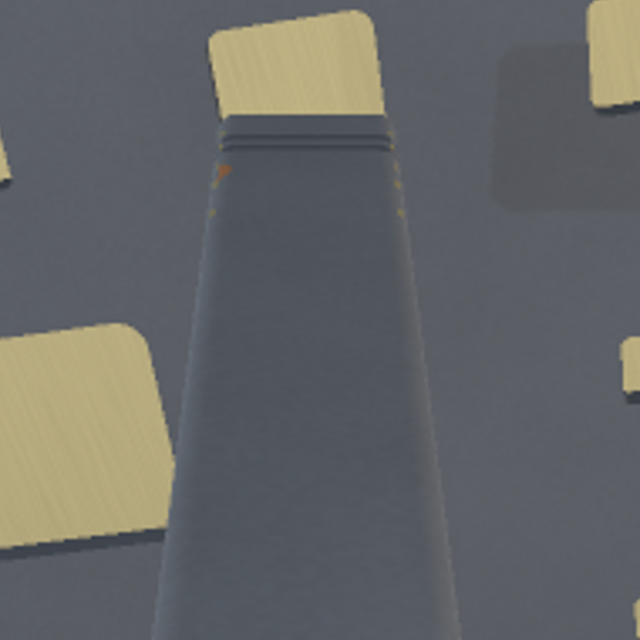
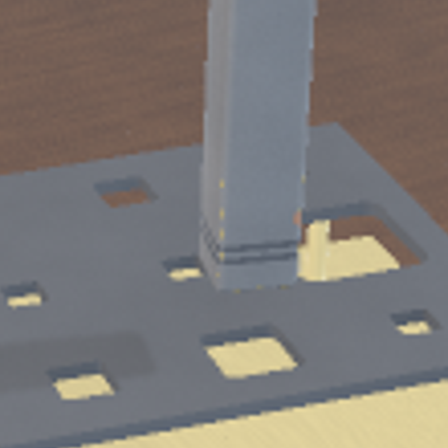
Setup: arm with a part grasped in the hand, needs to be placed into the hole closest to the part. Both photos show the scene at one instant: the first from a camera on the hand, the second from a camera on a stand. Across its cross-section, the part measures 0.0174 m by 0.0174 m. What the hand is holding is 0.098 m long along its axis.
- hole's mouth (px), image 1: (299, 104)
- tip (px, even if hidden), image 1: (306, 196)
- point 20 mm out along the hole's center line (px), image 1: (296, 170)
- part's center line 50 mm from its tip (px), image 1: (306, 436)
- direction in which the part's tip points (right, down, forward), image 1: [0.00, -0.57, 0.82]
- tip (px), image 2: (247, 271)
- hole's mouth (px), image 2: (251, 350)
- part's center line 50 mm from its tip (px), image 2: (259, 50)
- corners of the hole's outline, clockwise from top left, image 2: (195, 336), (274, 322), (308, 364), (228, 378)
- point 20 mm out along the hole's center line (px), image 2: (257, 267)
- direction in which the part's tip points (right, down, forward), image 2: [0.04, 0.82, 0.56]
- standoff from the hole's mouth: 17.1 mm
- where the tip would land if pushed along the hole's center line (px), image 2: (243, 341)
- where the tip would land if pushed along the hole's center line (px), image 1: (308, 138)

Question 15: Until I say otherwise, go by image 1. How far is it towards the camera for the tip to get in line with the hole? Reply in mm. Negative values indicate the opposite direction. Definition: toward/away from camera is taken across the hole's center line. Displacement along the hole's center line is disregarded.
3.6

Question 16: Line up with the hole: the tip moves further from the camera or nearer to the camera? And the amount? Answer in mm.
nearer, 3.6 mm

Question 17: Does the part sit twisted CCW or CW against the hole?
It sits twisted 9° CW.

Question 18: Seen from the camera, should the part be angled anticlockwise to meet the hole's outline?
Yes

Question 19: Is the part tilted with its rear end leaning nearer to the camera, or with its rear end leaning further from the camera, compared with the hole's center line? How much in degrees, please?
0 degrees

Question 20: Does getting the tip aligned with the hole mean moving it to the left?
yes

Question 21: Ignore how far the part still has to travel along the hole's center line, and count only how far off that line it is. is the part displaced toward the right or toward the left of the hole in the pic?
toward the right
